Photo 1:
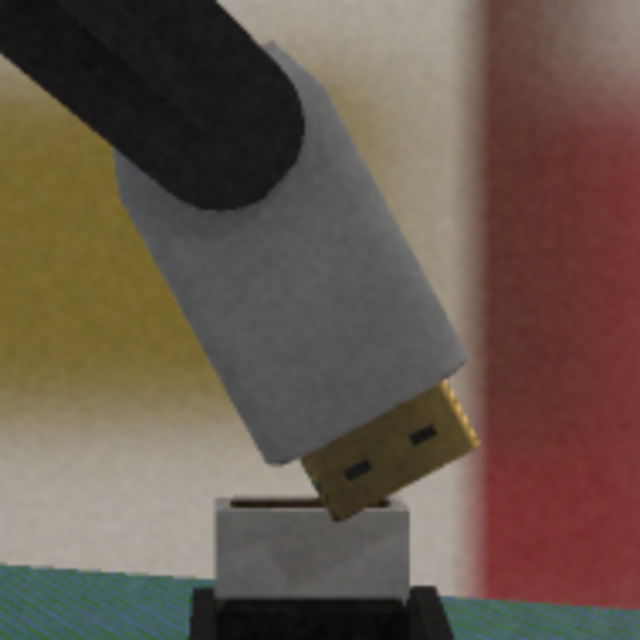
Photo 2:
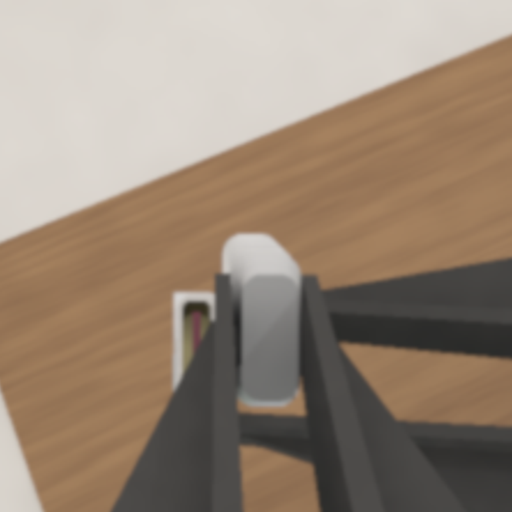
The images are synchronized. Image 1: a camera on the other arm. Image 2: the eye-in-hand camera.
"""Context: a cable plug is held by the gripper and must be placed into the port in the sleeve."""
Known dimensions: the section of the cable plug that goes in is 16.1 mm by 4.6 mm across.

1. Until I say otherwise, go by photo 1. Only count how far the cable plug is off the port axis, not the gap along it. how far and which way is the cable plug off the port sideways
10 mm right
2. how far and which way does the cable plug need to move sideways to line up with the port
10 mm left
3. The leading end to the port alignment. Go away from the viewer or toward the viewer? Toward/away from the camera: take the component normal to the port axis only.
Away
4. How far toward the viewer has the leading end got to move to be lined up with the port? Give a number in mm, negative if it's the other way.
-8
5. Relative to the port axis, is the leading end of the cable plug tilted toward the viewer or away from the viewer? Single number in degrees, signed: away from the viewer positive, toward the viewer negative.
4.1
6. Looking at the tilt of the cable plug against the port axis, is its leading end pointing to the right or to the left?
Right
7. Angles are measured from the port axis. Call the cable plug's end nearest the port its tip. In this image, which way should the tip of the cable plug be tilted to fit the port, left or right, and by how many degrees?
Left, 28.1 degrees
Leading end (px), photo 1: (405, 481)
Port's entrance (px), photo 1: (310, 503)
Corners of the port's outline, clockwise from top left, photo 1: (229, 499), (388, 498), (393, 508), (229, 508)
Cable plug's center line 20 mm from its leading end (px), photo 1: (308, 302)
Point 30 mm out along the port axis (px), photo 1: (309, 213)
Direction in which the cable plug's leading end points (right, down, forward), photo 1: [0.48, 0.87, 0.08]
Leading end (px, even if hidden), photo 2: (247, 291)
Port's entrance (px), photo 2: (196, 345)
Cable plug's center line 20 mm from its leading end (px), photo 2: (256, 309)
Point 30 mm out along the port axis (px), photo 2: (197, 286)
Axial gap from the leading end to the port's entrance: 4 mm
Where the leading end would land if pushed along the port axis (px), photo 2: (246, 298)
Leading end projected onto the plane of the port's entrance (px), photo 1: (405, 520)
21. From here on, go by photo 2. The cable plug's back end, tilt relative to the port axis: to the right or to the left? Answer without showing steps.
Right
